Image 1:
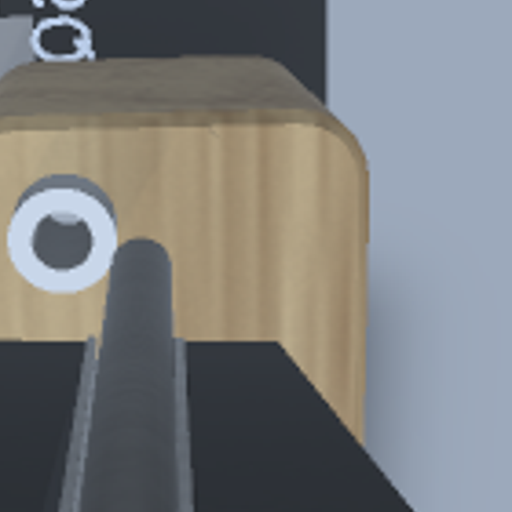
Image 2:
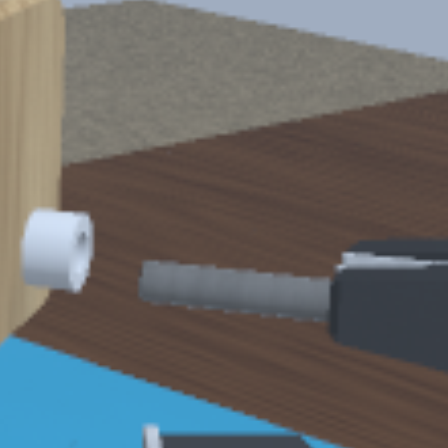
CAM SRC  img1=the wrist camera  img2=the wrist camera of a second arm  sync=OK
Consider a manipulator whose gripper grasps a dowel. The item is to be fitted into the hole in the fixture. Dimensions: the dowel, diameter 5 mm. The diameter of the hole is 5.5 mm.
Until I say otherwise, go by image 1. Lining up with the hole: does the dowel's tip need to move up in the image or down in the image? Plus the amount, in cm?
0.05 cm down

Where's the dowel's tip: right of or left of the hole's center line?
Right

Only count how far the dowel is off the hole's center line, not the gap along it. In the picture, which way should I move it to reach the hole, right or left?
left

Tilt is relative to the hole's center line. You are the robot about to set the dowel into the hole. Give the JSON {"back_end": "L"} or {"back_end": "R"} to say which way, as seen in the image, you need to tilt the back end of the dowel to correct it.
{"back_end": "R"}

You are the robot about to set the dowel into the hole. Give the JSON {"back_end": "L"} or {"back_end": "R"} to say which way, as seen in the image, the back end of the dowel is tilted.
{"back_end": "L"}
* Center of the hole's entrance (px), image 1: [62, 241]
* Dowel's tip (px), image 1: [141, 265]
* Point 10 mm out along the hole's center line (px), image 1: [57, 272]
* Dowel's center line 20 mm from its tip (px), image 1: [136, 347]
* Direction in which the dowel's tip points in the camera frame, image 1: [0.00, -0.20, 0.98]
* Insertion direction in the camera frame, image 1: [-0.04, -0.19, 0.98]
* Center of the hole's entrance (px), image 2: [80, 252]
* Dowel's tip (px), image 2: [142, 280]
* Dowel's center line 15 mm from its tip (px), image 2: [265, 294]
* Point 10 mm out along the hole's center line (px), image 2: [157, 262]
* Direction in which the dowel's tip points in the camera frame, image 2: [-0.96, -0.09, 0.26]
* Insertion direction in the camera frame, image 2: [-0.95, -0.10, 0.30]
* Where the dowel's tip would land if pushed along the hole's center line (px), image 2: [64, 270]
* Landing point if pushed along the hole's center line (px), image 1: [138, 235]

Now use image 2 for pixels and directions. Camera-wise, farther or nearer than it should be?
Nearer
